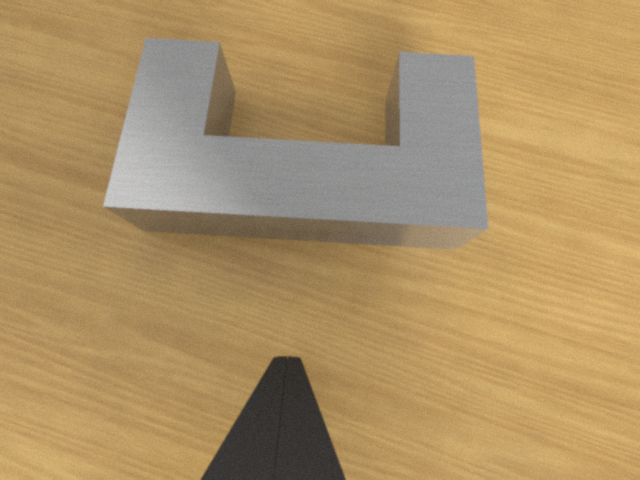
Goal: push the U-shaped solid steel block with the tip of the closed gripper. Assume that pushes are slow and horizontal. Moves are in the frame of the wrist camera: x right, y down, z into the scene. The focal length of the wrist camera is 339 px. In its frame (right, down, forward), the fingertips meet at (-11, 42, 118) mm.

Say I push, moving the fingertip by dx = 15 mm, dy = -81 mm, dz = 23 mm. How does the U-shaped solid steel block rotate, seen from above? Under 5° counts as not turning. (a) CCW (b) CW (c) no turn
a

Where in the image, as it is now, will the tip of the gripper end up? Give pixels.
(328, 148)

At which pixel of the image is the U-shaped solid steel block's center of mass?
(302, 161)

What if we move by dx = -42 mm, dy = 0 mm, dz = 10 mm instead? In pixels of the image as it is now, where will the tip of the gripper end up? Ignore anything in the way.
(178, 351)
